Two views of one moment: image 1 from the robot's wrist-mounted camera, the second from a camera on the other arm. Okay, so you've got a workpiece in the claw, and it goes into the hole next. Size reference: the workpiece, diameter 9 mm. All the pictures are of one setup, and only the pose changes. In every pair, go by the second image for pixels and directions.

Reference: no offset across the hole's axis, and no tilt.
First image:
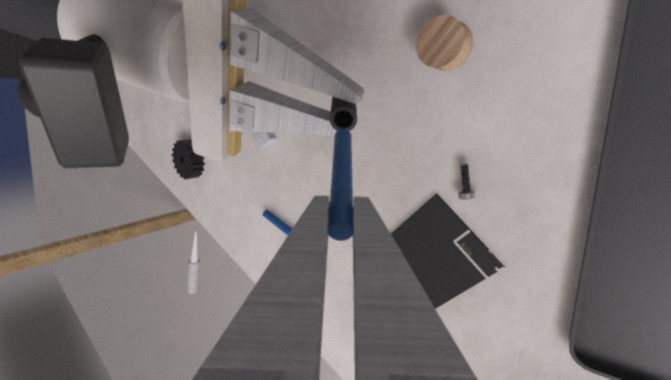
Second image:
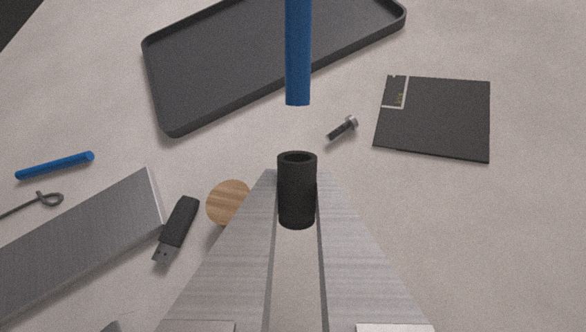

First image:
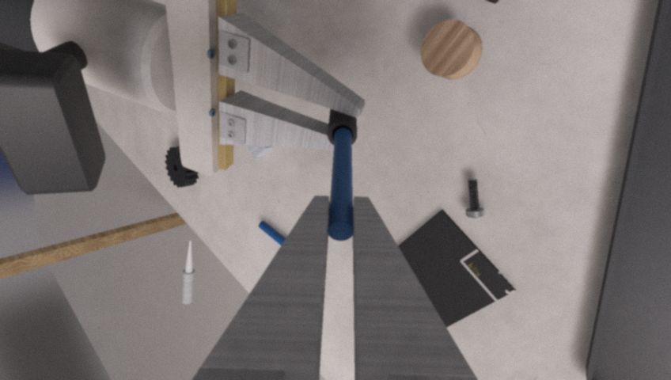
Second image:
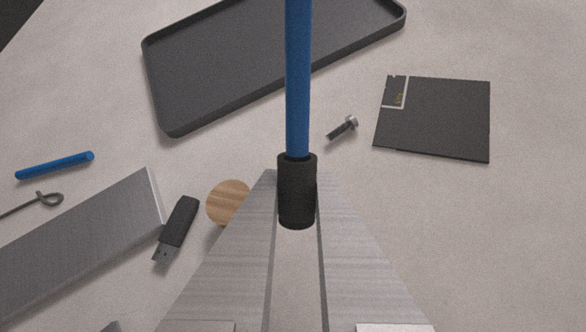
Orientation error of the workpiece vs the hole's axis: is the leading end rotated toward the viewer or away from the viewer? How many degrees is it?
0°
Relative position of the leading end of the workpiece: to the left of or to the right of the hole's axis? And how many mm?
0.0 mm
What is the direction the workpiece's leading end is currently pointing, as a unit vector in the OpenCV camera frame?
[0.00, 0.93, 0.37]

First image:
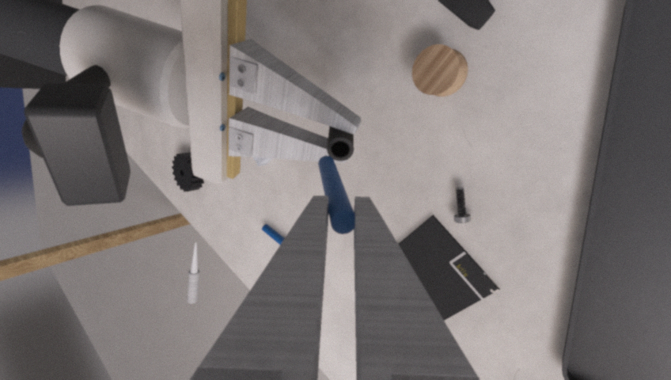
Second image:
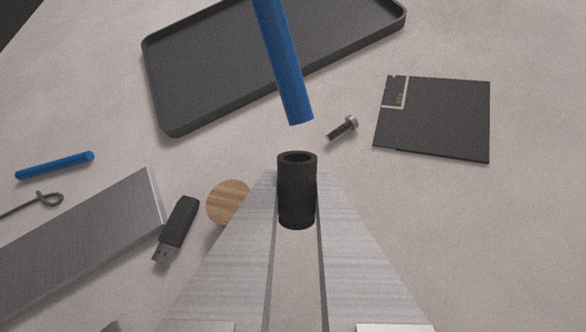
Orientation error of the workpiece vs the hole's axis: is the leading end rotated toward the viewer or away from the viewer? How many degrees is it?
Toward, 5°
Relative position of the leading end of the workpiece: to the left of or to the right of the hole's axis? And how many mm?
Right, 1.5 mm
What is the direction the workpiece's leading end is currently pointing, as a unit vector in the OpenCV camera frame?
[0.29, 0.92, 0.27]

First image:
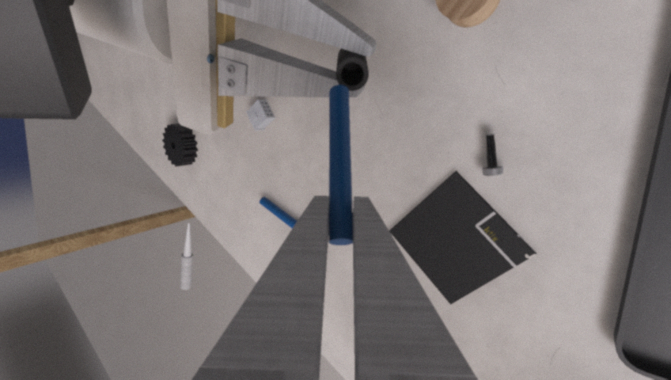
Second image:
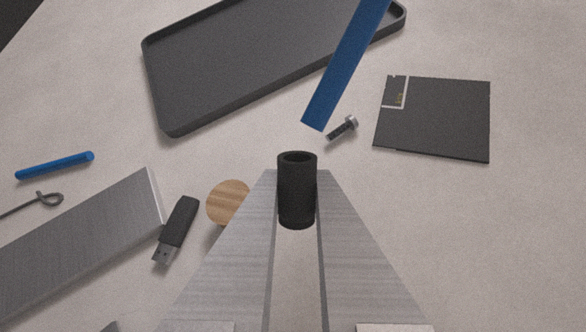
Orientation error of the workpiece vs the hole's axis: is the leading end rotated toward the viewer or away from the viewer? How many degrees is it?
Toward, 9°
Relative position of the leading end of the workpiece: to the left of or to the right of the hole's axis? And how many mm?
Right, 5.0 mm
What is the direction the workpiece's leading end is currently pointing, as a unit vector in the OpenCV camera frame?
[-0.45, 0.87, 0.22]

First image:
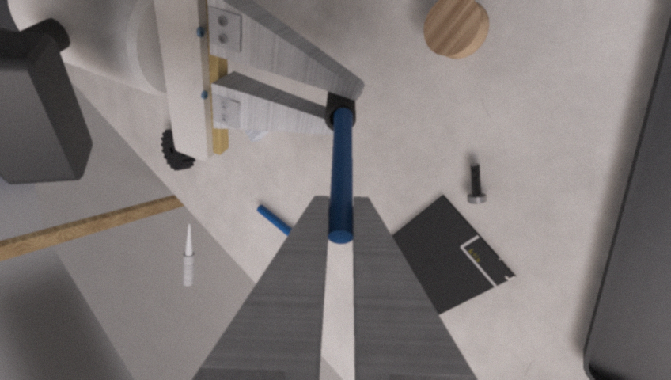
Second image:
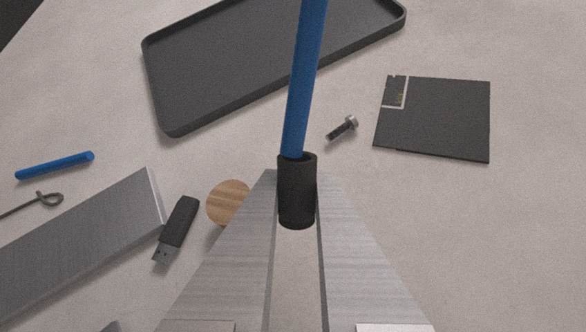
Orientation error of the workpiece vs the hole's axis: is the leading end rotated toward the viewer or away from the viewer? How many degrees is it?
Toward, 2°
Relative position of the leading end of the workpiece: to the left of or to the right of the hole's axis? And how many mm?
Left, 2.5 mm
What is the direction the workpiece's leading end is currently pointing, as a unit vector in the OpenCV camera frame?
[-0.15, 0.93, 0.34]
